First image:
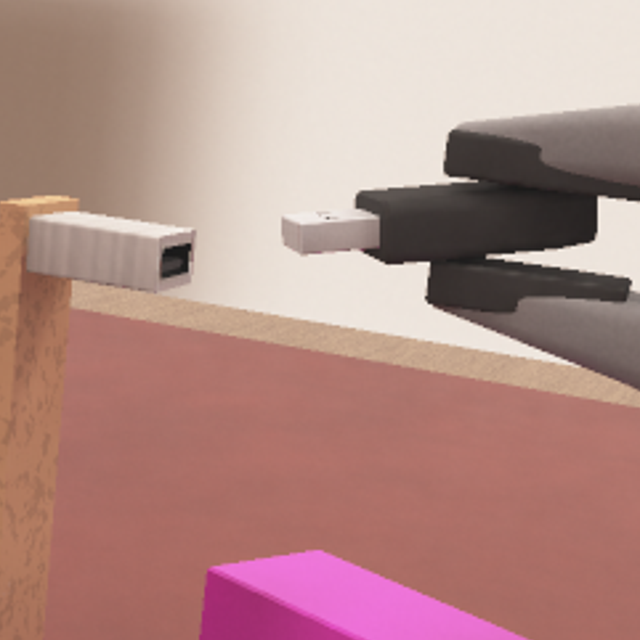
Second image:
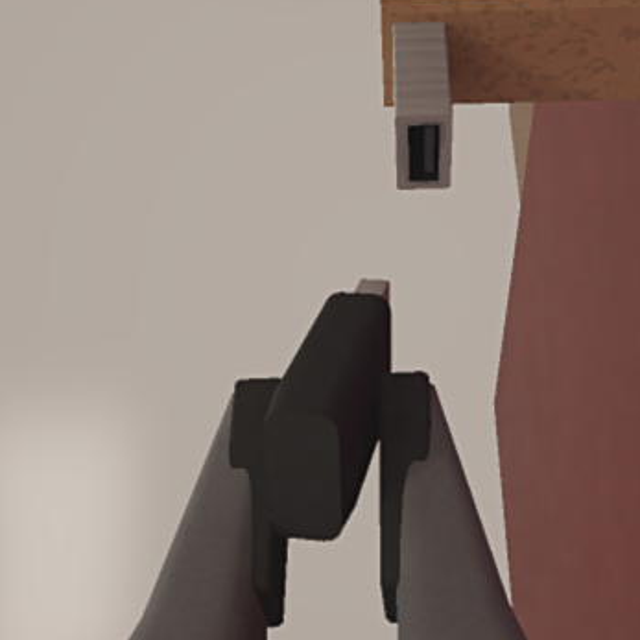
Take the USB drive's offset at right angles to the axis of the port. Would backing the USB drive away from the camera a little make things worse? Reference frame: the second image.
Yes
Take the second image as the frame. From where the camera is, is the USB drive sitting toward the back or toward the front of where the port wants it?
back
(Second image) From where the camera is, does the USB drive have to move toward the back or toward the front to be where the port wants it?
front
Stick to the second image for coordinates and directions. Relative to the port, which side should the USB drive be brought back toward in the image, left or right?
Right
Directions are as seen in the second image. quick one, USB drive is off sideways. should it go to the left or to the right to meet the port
to the right
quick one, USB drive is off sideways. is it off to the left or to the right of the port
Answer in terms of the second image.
to the left
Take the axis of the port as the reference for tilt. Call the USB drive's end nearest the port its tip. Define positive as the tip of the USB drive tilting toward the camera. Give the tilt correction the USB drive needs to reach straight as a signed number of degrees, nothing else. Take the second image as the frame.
30
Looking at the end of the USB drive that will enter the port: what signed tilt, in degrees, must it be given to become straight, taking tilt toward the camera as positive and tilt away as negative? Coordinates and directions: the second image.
30°
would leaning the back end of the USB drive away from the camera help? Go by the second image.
yes
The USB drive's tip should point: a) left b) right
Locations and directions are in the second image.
a
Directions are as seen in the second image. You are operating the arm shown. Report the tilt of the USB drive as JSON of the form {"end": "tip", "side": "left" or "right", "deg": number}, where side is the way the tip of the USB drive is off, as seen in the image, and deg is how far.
{"end": "tip", "side": "right", "deg": 10}
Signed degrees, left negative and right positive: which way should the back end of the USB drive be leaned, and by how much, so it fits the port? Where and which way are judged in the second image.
+10°
